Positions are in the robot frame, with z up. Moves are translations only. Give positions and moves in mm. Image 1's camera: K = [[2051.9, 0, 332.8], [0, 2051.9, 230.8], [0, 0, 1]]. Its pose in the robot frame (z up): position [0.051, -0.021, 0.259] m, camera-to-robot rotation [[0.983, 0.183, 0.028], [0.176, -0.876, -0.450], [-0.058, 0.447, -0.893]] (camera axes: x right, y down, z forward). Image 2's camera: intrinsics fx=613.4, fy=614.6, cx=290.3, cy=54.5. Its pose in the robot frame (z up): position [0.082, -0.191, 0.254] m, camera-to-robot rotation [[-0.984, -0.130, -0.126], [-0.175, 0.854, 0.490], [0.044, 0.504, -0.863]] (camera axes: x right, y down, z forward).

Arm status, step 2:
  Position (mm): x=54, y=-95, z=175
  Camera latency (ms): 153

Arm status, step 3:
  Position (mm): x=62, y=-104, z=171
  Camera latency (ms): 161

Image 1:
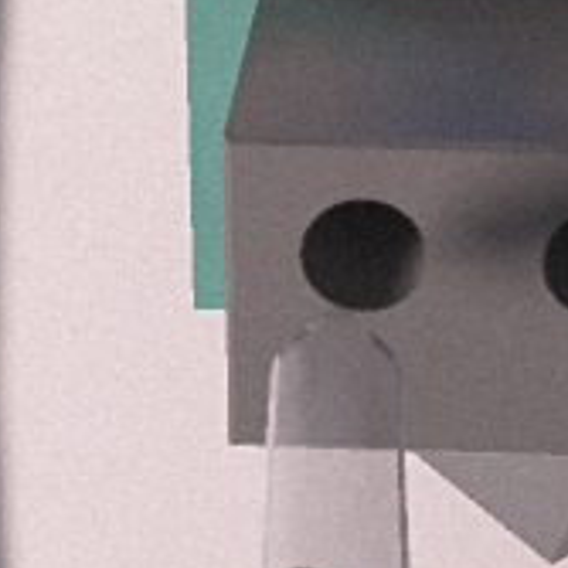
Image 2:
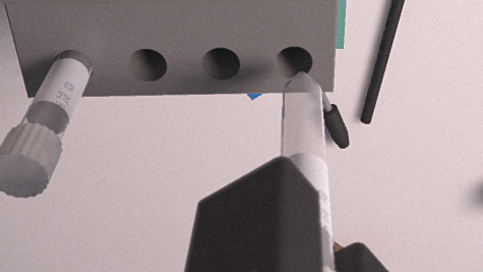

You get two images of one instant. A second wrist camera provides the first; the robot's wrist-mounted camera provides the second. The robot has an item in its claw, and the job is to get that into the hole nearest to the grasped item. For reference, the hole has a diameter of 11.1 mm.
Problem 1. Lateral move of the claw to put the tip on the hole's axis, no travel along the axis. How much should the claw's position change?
x=2, y=2, z=0
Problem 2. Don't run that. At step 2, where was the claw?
x=54, y=-95, z=175
